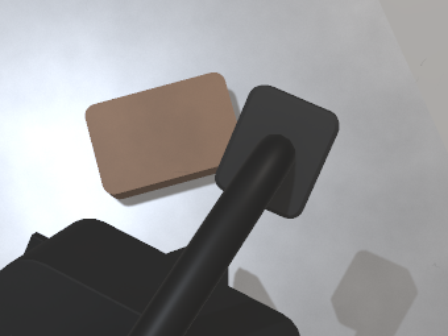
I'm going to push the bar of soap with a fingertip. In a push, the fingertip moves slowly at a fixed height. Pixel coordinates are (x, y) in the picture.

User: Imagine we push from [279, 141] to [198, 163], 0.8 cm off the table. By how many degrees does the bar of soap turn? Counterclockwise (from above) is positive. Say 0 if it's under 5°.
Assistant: -26
